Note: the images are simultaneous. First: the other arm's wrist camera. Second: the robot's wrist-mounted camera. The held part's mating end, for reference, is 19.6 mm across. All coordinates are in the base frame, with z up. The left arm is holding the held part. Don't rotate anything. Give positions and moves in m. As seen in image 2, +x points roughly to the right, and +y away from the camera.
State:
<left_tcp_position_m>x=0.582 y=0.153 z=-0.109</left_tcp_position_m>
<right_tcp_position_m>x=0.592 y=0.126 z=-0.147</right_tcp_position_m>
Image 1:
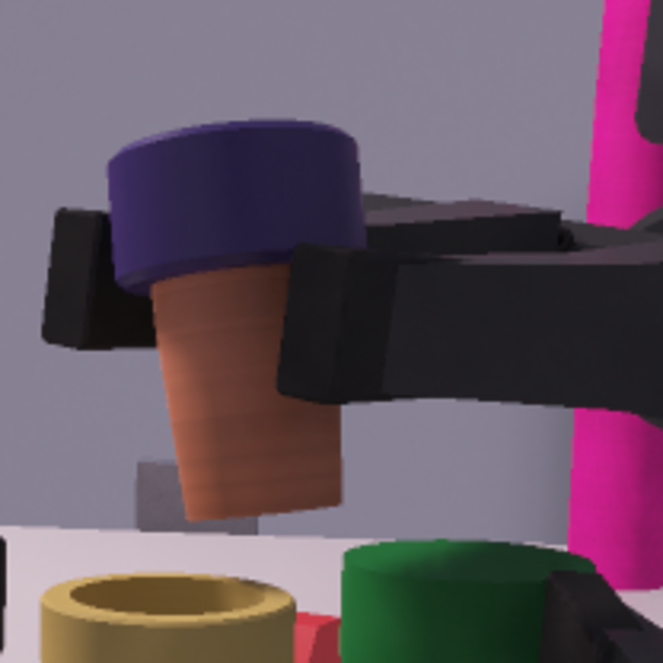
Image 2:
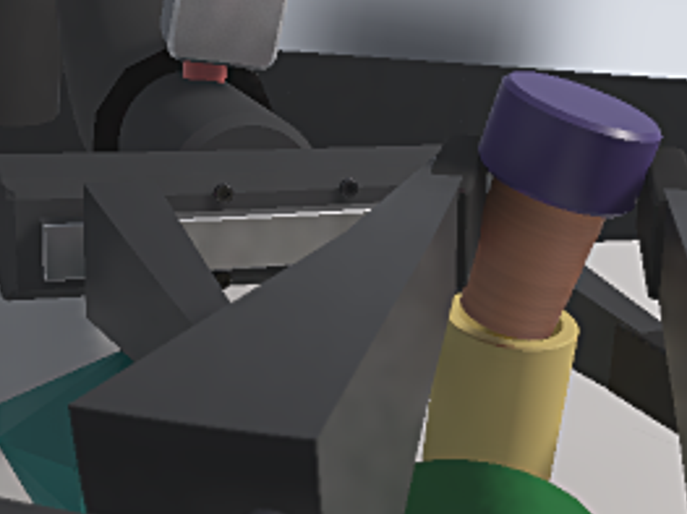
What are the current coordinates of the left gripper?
x=0.582 y=0.153 z=-0.109
